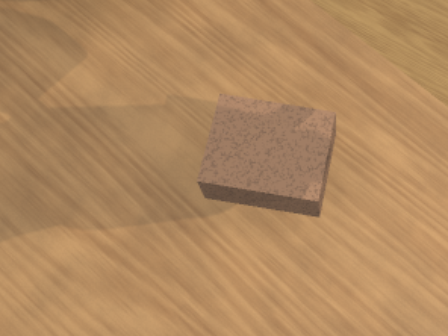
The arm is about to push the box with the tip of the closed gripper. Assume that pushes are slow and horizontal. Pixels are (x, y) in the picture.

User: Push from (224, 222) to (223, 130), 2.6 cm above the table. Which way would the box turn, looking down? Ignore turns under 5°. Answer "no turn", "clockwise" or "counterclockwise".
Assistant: clockwise

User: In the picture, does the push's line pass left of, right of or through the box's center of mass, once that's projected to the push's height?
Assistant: Left of it

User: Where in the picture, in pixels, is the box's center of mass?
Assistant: (269, 155)

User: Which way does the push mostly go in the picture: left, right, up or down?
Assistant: up
